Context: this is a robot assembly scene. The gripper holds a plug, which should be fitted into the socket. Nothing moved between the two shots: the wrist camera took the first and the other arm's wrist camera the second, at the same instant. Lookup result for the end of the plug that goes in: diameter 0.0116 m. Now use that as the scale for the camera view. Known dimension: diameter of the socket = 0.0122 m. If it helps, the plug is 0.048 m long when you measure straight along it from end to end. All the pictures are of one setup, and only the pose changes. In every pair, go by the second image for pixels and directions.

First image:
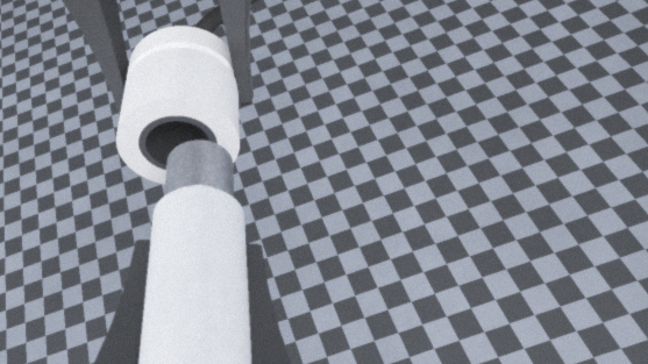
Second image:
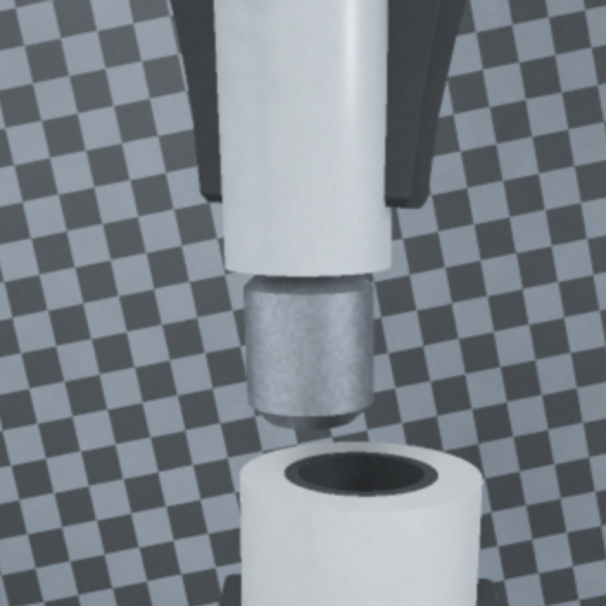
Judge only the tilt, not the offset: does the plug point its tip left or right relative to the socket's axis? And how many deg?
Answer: Right, 1°
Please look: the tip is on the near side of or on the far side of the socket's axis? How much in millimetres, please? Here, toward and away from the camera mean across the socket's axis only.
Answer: Near side, 1.1 mm
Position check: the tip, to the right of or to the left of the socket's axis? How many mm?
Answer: Left, 4.8 mm
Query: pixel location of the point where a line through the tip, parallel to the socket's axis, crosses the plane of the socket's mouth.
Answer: (310, 475)

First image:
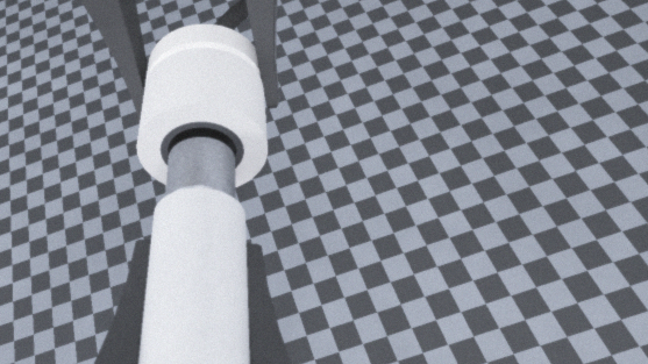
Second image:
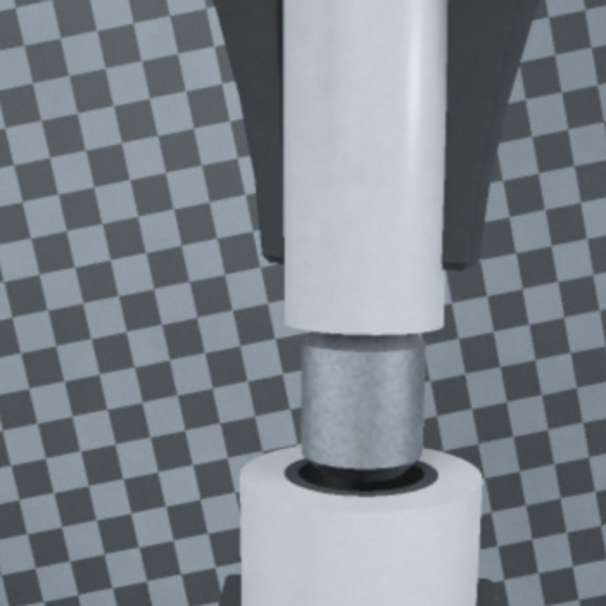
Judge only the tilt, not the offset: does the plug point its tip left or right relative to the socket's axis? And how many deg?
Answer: 0°
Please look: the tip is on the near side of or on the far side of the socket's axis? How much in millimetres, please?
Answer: 0.0 mm
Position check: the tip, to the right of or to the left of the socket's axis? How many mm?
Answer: 0.0 mm
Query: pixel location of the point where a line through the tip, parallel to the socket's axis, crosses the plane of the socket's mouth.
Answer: (361, 472)

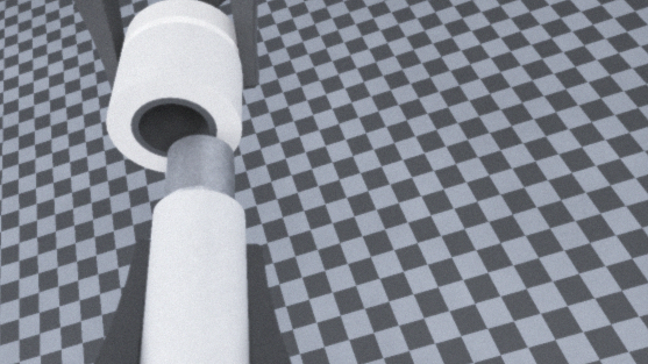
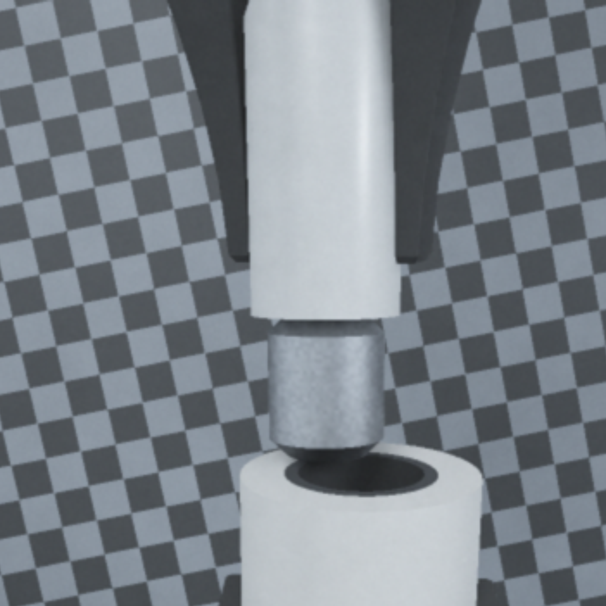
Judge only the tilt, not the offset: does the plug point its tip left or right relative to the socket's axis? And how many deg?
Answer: Right, 1°
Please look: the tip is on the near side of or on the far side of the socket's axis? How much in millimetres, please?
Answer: Far side, 5.4 mm
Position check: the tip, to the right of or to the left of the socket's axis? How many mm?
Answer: Left, 3.4 mm
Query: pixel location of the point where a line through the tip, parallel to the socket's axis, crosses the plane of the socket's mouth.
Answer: (327, 457)

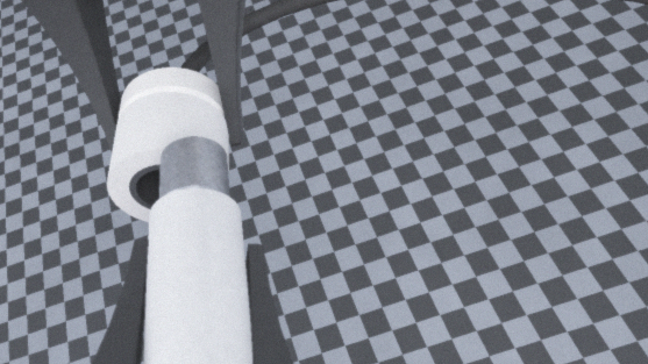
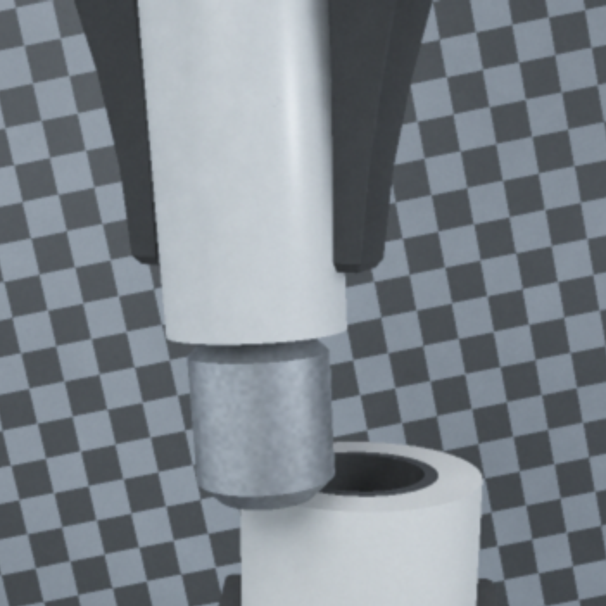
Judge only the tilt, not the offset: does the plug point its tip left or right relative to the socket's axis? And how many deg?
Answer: Right, 3°
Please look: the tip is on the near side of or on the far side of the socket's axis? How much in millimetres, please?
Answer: Near side, 9.6 mm
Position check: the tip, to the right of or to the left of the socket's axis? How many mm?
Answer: Left, 8.5 mm
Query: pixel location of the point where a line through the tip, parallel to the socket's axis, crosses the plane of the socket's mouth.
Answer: (267, 504)

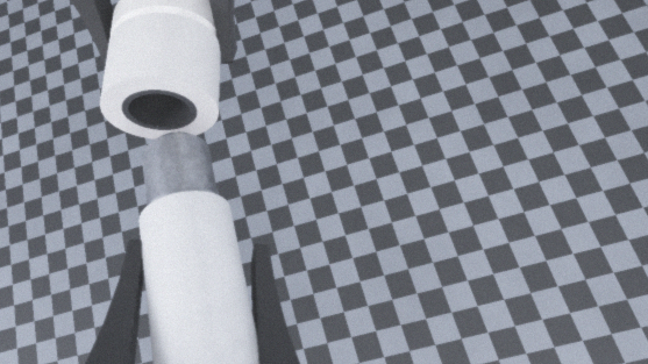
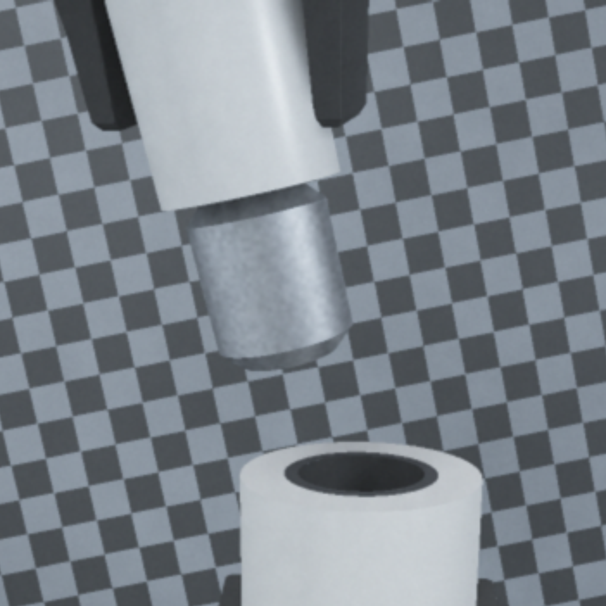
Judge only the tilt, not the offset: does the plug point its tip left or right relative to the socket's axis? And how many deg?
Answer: Right, 13°
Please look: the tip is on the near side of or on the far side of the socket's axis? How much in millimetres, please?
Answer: Near side, 6.8 mm
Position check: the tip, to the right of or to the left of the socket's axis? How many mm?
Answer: Left, 6.5 mm
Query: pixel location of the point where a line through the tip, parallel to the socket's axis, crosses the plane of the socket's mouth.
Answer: (290, 494)

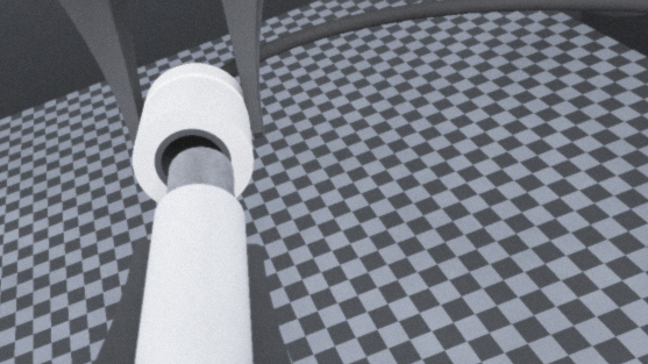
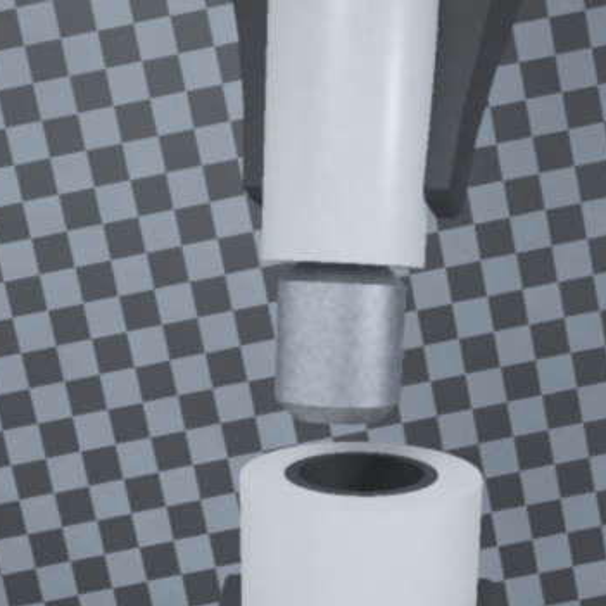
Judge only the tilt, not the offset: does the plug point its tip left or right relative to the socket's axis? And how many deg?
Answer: Left, 2°
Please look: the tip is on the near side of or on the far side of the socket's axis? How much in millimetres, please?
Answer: Near side, 1.8 mm
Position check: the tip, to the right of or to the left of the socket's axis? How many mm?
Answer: Left, 2.4 mm
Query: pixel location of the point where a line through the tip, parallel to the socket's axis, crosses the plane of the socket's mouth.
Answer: (336, 477)
